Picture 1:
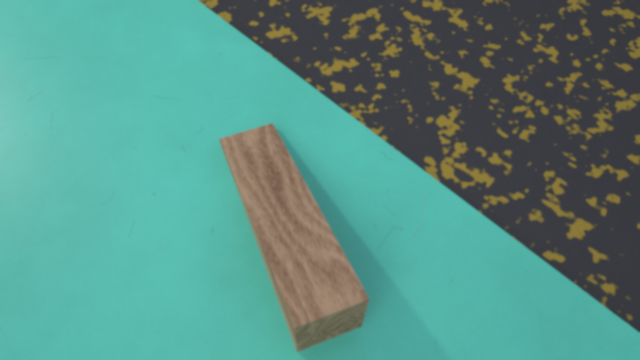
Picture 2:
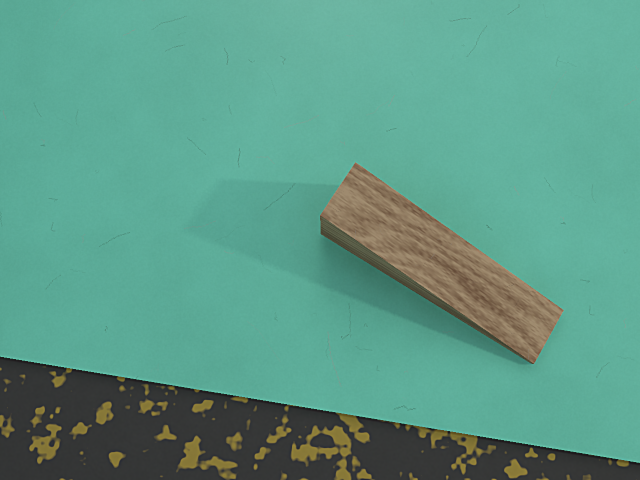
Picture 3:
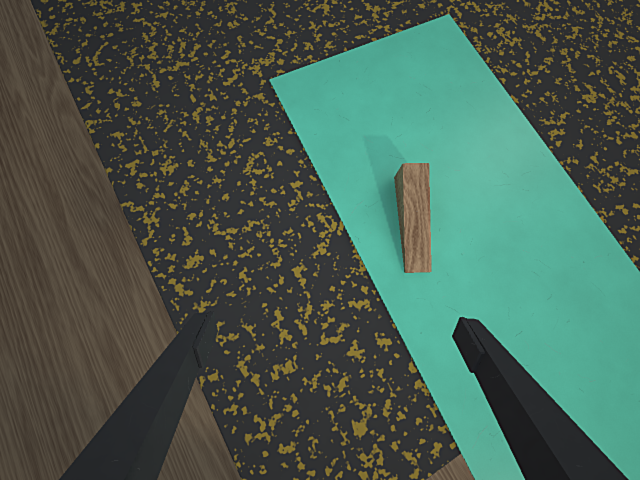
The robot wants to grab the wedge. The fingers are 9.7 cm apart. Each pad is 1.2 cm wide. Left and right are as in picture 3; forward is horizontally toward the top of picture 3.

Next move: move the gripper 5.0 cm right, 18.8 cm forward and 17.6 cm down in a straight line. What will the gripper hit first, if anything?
The wedge
